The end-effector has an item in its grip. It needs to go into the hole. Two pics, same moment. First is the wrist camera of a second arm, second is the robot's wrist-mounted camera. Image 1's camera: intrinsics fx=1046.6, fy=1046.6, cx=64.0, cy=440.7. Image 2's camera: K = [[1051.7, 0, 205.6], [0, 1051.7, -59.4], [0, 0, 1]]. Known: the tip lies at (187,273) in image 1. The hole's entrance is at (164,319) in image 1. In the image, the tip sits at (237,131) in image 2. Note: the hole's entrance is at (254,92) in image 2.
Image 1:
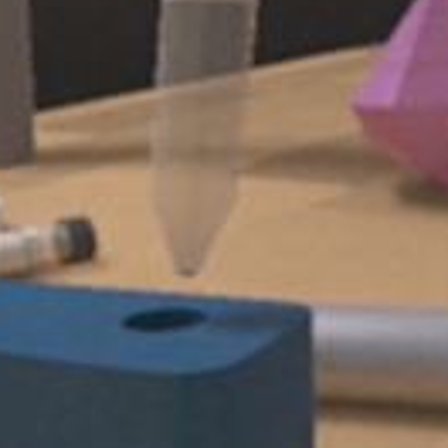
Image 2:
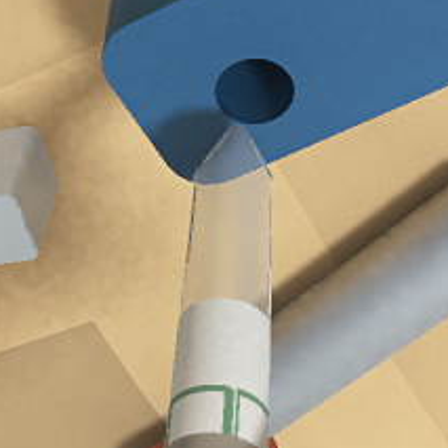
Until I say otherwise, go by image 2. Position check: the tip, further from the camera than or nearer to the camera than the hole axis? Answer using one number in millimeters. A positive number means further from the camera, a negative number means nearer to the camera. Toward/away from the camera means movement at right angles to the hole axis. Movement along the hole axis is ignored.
2
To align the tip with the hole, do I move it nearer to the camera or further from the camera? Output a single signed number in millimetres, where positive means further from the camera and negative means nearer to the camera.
-2
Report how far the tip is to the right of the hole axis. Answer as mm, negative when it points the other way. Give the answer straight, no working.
-3
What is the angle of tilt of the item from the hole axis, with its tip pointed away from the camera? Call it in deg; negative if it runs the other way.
-7
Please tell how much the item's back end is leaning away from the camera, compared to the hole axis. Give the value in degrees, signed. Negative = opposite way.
7
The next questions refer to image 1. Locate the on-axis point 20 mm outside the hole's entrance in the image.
(152,167)
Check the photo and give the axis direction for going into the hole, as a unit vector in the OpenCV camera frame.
[0.11, 0.92, 0.37]
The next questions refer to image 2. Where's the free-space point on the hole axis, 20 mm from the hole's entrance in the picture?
(260,179)
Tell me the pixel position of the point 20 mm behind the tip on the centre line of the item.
(230,241)
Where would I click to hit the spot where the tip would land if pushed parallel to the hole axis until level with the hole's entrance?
(236,105)
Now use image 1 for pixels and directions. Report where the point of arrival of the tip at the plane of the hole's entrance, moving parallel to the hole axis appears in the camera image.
(190,319)
